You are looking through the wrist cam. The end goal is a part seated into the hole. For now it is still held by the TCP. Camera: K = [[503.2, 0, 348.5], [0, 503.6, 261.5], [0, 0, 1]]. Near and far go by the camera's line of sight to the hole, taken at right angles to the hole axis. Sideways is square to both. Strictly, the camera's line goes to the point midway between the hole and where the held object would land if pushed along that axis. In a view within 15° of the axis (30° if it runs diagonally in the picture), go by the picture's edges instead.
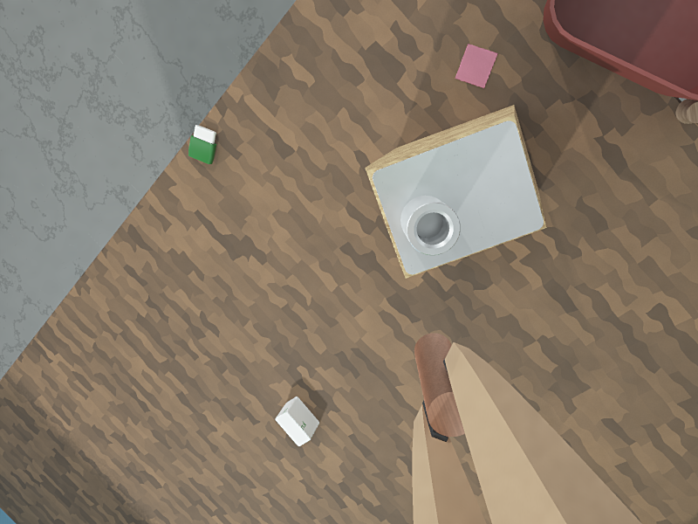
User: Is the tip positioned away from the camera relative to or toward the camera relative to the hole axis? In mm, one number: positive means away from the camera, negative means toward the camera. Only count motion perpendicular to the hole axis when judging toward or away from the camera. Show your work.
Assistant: Tip at [433, 350], hole at [433, 229]
Gap along the axis ≈ 87.3 mm
Pushed straight in, it lands at [409, 289]
Its miss has a component of 40.3 px away from the camera
Scale that way ≈ 1.67 px/mm
Offset = 40.3 / 1.67 = 24.1 mm
=> 24.1
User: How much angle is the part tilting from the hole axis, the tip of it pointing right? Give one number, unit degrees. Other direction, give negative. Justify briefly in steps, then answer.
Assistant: Tip at [433, 350]
50 mm back along its center line: [452, 413]
If it were straight, that would be at [458, 414]
The difference has a component of 4.4 px left
At about 3.1 px/mm, that's 4.4 / 3.1 = 1.4 mm
Its back end leans asin(1.4 / 50) = 2° that way, so its tip points right
=> 2
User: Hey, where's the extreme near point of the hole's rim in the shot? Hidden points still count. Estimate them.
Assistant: [425, 215]
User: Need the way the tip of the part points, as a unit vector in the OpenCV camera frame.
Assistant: [0.04, -0.23, 0.97]
